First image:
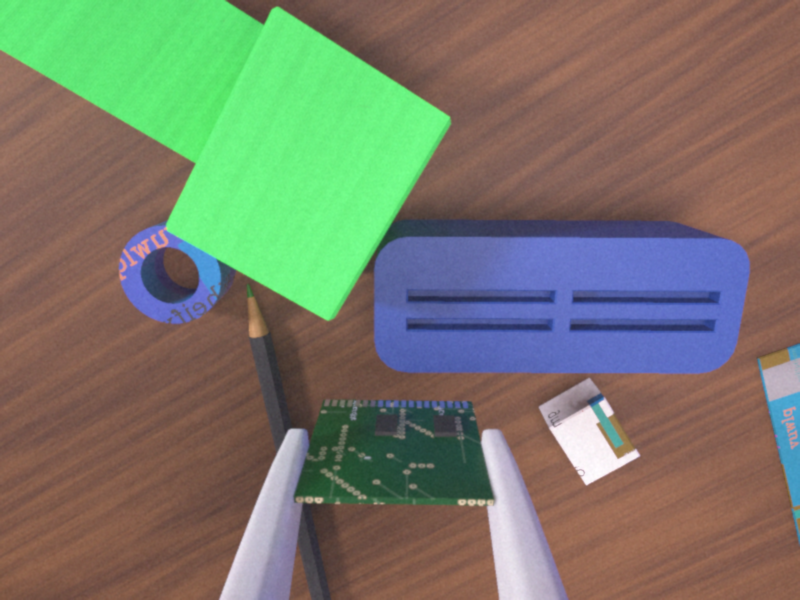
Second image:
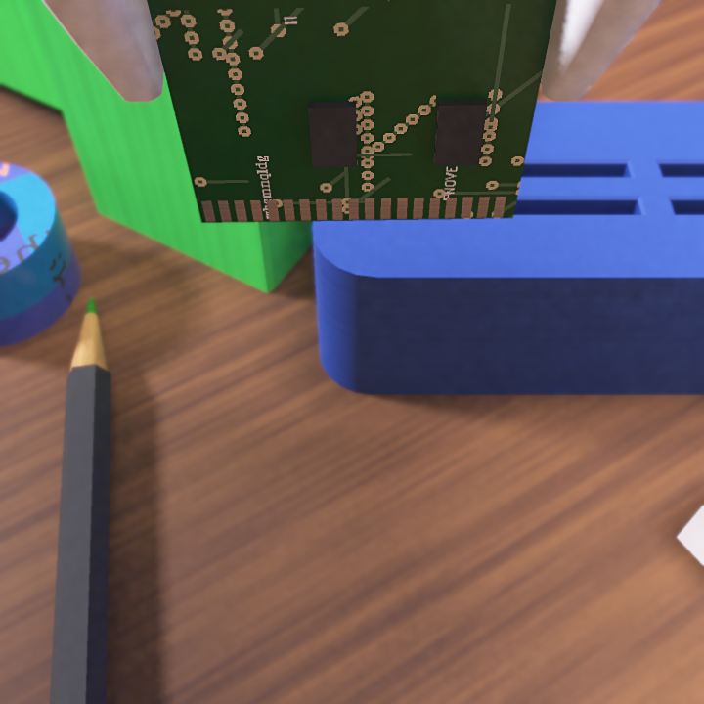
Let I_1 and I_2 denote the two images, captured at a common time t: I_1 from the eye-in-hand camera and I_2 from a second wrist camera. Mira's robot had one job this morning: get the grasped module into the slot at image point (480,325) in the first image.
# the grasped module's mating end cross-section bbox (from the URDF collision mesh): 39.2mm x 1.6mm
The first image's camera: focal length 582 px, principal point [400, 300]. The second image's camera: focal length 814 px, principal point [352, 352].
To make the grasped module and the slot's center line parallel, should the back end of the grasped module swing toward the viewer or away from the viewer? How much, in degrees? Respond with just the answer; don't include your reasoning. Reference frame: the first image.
0°
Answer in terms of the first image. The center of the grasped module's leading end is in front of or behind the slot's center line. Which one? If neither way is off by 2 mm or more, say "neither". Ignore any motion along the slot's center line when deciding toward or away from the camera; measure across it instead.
Behind
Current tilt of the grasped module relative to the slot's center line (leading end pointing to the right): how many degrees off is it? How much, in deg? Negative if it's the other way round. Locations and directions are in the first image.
1
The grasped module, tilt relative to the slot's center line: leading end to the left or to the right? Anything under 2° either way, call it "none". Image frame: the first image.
none
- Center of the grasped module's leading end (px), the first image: [397, 402]
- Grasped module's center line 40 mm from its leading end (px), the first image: [393, 494]
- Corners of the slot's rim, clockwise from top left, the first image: [407, 319], [553, 319], [552, 330], [407, 330]
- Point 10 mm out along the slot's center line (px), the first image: [485, 337]
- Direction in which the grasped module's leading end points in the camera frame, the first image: [0.02, -0.29, 0.96]
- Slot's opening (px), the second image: [507, 205]
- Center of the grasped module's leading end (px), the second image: [356, 217]
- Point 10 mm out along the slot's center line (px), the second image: [518, 154]
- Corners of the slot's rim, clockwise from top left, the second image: [373, 197], [638, 197], [642, 212], [373, 212]
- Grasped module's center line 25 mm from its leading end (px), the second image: [352, 42]
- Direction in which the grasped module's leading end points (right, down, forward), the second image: [0.02, 0.57, 0.82]
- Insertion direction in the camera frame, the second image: [0.00, 0.58, 0.82]
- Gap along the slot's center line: 14.5 mm
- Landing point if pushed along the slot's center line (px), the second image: [356, 290]
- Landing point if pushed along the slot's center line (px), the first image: [397, 380]
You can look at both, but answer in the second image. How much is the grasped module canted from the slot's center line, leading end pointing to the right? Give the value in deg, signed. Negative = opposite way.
1
